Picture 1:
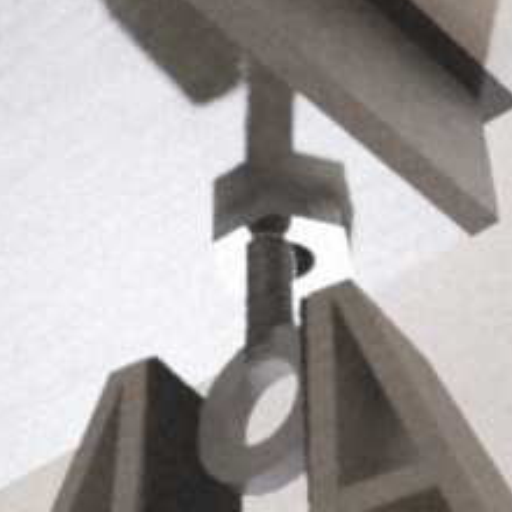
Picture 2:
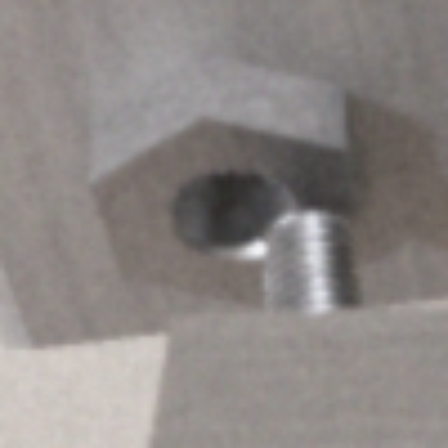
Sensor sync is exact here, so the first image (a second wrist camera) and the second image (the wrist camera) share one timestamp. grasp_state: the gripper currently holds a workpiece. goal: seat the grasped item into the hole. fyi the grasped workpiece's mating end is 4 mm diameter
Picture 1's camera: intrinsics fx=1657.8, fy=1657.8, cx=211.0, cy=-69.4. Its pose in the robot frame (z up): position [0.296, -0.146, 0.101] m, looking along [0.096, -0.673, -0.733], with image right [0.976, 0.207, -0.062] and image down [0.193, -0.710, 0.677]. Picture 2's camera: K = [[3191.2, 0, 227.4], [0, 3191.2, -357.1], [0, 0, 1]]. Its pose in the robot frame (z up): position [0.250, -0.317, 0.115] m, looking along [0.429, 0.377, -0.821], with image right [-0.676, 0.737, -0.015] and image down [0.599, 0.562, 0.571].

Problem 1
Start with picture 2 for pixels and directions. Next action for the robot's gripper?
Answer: Tilt the workpiece's tail end 3° left, pivoting on its leading end. Move the workpiece 3 mm left. Then slide it straight in.
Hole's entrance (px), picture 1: (283, 261)
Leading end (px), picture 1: (268, 247)
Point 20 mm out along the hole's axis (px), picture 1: (293, 483)
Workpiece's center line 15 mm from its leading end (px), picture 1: (271, 405)
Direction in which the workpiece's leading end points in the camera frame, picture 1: [0.01, -0.60, 0.80]
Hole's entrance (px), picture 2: (232, 215)
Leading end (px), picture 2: (309, 239)
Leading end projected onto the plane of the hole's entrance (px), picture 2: (309, 221)
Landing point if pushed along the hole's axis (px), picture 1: (268, 238)

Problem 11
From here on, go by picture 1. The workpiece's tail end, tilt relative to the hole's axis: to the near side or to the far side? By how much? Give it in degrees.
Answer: 2° to the near side

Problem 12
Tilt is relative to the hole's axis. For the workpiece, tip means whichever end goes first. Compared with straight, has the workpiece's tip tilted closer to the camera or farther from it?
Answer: Farther from the camera.
